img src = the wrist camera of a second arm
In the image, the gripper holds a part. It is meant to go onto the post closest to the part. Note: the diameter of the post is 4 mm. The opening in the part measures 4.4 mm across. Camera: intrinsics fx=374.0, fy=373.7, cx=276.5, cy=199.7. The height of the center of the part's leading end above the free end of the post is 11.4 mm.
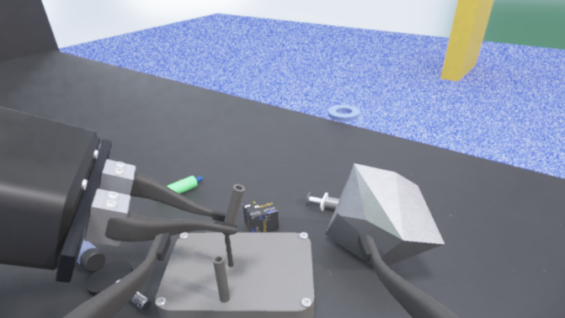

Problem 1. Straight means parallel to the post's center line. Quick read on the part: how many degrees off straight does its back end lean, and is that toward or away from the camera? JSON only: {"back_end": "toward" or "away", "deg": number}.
{"back_end": "toward", "deg": 4}
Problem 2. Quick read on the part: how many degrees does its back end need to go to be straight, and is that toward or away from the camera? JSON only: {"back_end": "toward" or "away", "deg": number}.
{"back_end": "away", "deg": 4}
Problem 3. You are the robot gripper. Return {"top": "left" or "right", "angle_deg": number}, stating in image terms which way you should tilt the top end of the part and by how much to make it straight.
{"top": "left", "angle_deg": 17}
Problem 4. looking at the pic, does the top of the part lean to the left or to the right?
right
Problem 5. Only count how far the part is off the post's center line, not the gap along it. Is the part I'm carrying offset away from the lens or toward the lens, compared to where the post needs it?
It's offset toward the lens.
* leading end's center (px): [226, 232]
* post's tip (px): [227, 235]
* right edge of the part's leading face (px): [232, 232]
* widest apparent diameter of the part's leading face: 11 px
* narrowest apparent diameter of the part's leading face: 7 px
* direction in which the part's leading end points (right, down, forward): [-0.27, 0.78, 0.56]
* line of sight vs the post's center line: 50°
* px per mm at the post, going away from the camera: 0.9
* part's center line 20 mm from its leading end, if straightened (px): [223, 207]
